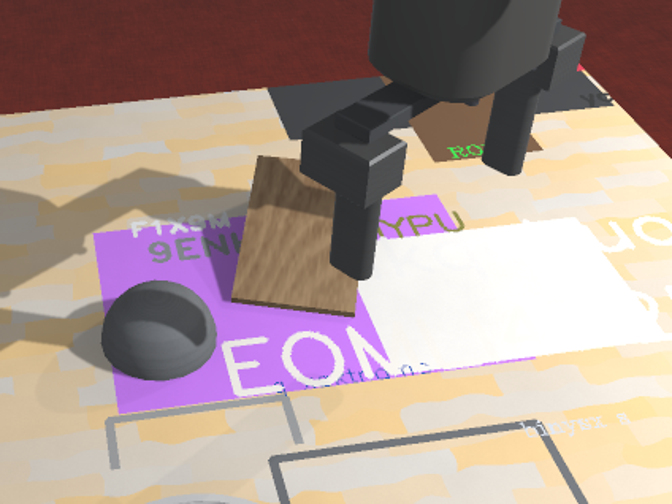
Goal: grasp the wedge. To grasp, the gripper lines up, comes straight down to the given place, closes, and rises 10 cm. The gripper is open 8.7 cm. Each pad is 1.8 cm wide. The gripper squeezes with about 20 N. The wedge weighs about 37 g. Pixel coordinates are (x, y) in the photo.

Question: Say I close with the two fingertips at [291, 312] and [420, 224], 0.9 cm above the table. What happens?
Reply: It slips out of the fingers as they lift.
